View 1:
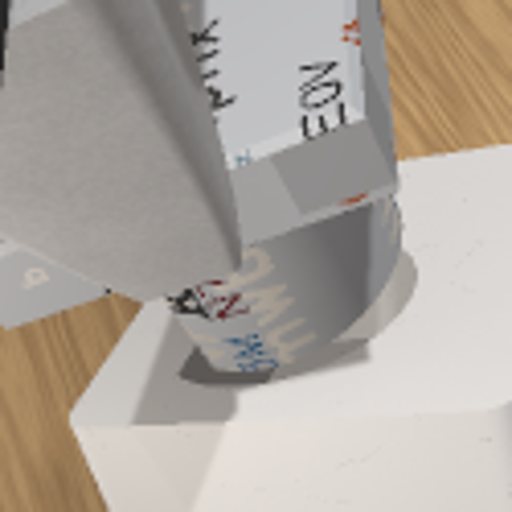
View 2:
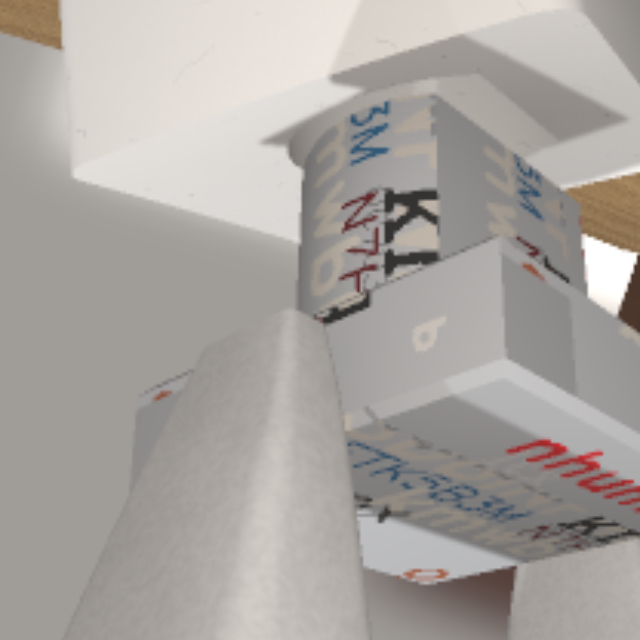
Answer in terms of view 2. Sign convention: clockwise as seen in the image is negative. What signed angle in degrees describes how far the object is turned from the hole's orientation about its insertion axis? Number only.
15
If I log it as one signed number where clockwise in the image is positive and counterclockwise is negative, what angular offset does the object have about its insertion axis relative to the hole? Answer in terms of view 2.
-15°
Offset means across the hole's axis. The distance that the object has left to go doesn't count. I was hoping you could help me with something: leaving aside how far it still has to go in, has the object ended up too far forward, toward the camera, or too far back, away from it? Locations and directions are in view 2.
back
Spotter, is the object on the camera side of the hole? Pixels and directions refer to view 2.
No
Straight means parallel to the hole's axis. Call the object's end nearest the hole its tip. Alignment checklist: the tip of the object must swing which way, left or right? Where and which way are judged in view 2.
left
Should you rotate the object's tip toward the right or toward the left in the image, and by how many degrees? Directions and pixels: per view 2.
Toward the left, 6°
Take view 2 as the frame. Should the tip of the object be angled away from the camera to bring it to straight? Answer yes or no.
no
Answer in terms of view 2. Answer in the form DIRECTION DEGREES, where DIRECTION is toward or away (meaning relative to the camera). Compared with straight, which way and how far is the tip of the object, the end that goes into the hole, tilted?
away 19
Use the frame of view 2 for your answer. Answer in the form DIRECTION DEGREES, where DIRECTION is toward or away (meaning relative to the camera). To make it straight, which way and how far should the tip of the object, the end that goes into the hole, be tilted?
toward 19
